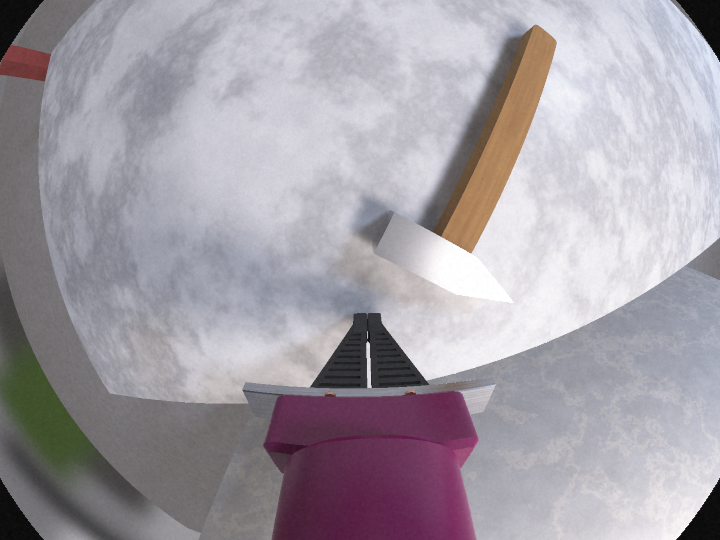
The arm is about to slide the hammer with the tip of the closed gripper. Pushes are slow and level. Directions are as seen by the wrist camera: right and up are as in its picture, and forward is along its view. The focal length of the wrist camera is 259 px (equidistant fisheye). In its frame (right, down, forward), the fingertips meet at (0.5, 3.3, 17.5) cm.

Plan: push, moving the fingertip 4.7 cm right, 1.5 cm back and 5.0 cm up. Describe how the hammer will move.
It slides along with almost no turn.

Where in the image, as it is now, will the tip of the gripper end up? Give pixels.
(440, 244)
